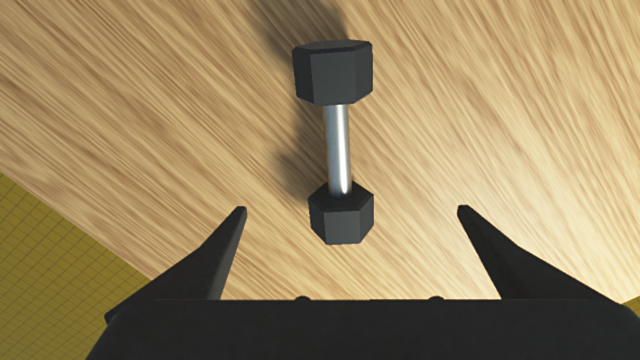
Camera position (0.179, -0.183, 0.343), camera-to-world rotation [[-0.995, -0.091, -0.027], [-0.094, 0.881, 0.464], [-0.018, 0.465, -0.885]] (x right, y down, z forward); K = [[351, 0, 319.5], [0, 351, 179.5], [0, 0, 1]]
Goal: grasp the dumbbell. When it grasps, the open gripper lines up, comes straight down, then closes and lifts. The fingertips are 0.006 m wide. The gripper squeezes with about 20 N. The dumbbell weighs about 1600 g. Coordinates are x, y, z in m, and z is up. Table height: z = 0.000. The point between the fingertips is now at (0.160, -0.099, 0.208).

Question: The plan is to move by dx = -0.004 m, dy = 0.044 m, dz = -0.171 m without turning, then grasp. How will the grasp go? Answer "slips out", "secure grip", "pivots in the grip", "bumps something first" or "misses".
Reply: slips out

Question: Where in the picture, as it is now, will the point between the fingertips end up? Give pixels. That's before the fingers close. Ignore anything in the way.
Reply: (338, 152)

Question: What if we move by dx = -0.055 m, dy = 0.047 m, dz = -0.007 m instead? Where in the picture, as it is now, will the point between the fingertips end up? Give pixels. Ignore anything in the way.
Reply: (440, 285)

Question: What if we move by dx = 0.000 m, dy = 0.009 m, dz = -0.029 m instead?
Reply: (345, 195)

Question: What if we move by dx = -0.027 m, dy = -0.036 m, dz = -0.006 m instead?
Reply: (424, 137)

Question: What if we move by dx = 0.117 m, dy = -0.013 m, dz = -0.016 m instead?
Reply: (104, 145)

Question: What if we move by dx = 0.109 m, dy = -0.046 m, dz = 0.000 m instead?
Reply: (86, 85)

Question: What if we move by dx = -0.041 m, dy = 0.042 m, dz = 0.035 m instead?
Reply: (439, 348)

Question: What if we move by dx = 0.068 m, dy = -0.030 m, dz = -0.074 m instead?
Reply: (237, 89)

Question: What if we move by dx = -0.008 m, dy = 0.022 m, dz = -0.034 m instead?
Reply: (356, 211)
